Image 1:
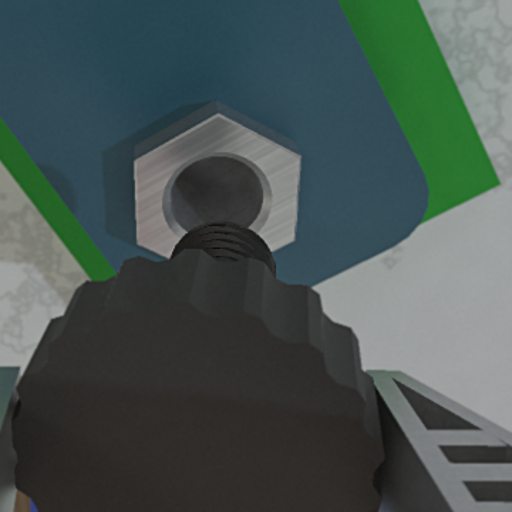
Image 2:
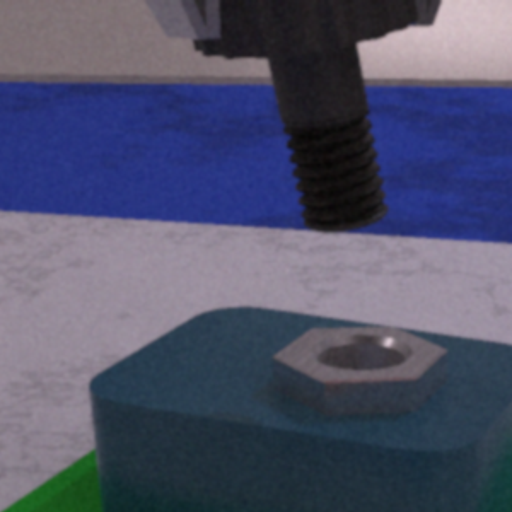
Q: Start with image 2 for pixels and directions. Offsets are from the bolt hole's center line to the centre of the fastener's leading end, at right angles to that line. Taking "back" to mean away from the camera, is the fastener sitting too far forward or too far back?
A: too far back
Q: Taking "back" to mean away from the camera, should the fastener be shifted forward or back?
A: forward
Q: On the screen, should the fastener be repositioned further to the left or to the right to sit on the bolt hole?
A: It should be repositioned further to the right.
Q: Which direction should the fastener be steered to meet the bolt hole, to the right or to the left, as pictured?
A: It should be steered to the right.
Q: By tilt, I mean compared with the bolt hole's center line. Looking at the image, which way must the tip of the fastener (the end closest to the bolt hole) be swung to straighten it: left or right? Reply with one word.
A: left
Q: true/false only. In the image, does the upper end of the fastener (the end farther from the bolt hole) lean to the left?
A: true
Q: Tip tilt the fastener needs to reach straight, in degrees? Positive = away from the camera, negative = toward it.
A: -2°
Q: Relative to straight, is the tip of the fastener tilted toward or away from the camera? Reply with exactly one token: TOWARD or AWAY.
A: AWAY
